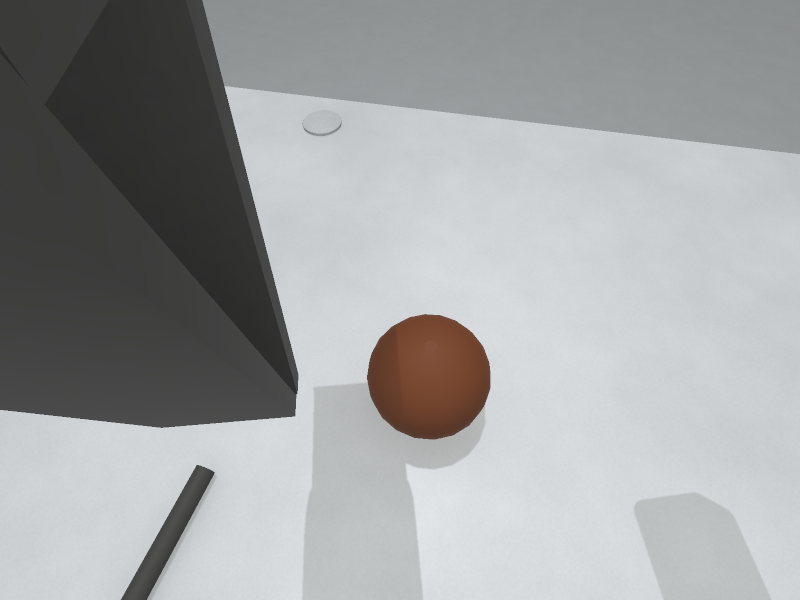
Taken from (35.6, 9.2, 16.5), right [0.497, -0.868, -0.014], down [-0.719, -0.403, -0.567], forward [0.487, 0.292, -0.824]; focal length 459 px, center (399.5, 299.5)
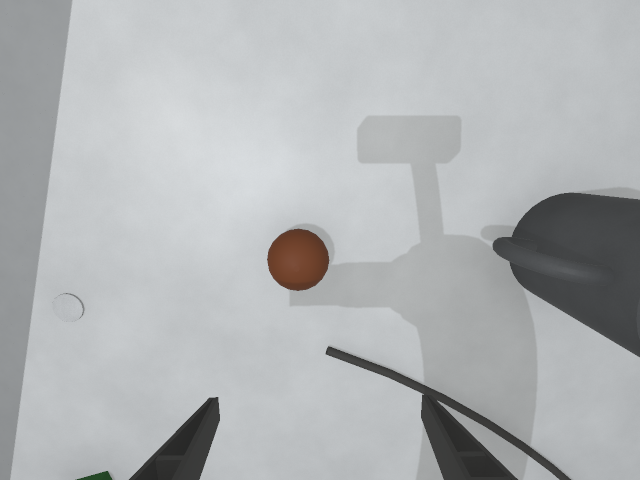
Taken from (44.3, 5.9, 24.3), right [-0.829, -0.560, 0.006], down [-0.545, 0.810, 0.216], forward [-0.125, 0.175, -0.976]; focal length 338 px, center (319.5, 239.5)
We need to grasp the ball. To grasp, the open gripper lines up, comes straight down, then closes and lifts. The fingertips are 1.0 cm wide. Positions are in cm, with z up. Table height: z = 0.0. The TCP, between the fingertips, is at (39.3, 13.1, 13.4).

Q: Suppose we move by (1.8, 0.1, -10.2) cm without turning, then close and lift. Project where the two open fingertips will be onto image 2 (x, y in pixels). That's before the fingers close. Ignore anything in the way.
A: (238, 286) and (352, 285)

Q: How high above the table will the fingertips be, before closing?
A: 3.2 cm

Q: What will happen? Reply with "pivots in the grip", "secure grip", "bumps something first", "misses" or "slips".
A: slips

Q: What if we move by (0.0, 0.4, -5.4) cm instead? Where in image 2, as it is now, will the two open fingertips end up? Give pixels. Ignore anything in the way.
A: (244, 341) and (386, 339)

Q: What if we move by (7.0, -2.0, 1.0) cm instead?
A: (41, 272) and (288, 270)

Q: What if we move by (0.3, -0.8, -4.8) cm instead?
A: (250, 327) and (399, 325)

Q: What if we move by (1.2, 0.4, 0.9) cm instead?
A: (176, 418) and (395, 415)

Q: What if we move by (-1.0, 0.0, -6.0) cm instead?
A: (265, 339) and (402, 338)

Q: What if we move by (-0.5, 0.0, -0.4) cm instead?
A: (233, 408) and (428, 405)
